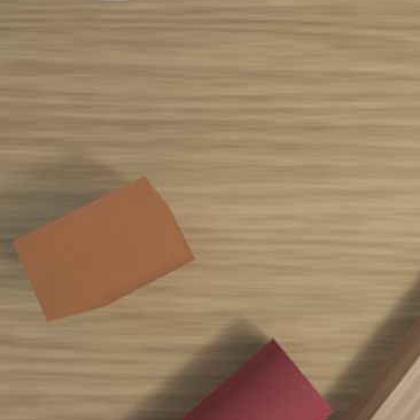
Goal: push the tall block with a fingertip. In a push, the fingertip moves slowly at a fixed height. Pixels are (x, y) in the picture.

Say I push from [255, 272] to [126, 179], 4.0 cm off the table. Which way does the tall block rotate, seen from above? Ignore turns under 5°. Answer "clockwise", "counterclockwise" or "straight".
counterclockwise
